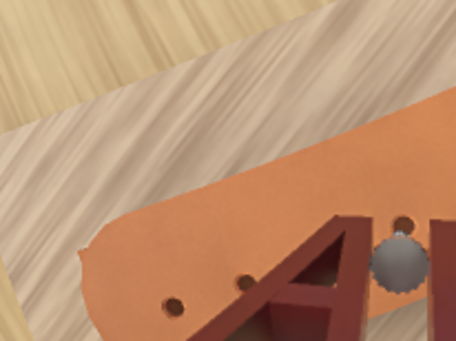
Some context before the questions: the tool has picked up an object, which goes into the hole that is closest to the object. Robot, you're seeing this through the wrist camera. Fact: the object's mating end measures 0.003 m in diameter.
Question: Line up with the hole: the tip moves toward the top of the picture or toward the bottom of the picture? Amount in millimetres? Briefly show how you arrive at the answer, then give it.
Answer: Tip at (400, 240), hole at (404, 227)
Gap along the axis ≈ 6.8 mm
Pushed straight in, it lands at (400, 232)
Its miss has a component of 5.9 px toward the bottom of the picture
Scale that way ≈ 6.09 px/mm
Offset = 5.9 / 6.09 = 1.0 mm
Final answer: up, 1.0 mm
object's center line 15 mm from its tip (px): (399, 260)
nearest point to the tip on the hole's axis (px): (404, 233)
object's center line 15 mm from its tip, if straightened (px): (399, 260)
